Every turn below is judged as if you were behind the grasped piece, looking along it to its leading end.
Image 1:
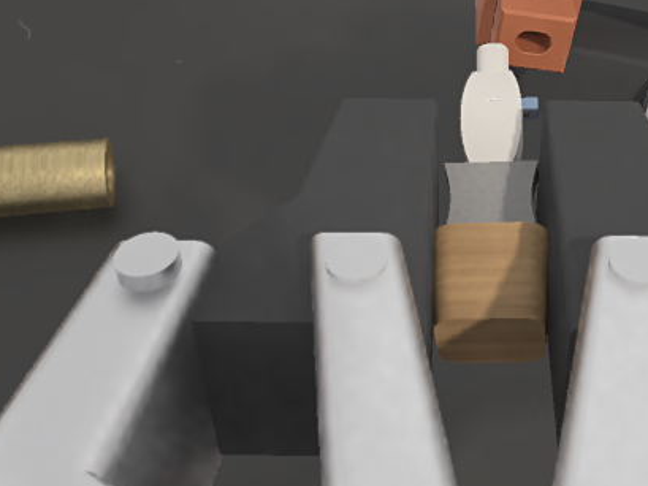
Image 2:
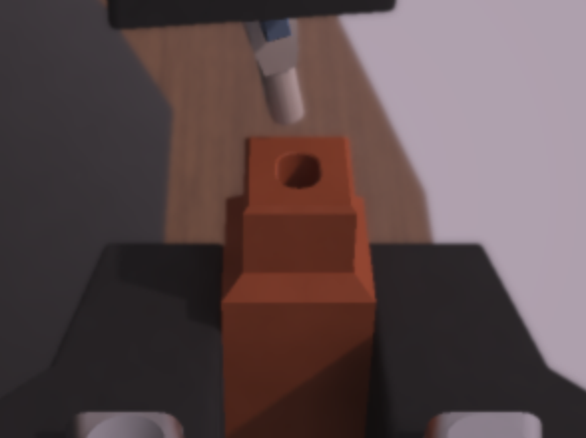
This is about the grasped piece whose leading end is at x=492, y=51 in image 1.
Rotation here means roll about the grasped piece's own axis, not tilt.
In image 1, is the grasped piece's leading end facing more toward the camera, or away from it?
away
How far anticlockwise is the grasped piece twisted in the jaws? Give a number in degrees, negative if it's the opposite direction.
5.0
